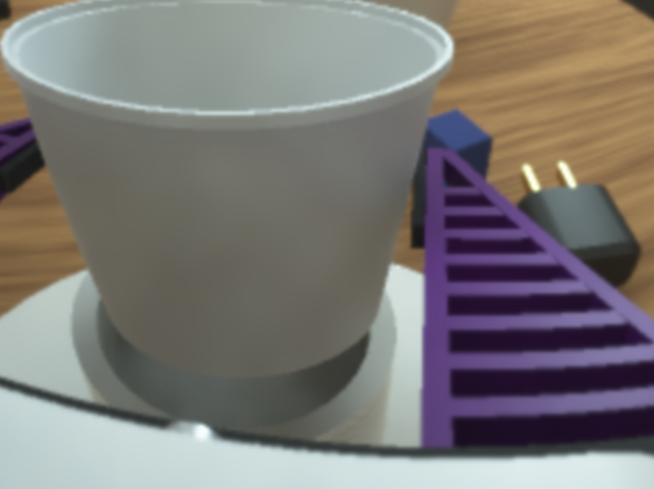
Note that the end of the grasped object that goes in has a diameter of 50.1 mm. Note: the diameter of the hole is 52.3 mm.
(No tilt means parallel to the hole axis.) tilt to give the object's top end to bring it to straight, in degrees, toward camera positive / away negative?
+15°
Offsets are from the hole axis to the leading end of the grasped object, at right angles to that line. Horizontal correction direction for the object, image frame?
left
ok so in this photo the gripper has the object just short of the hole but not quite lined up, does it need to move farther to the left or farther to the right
farther to the left
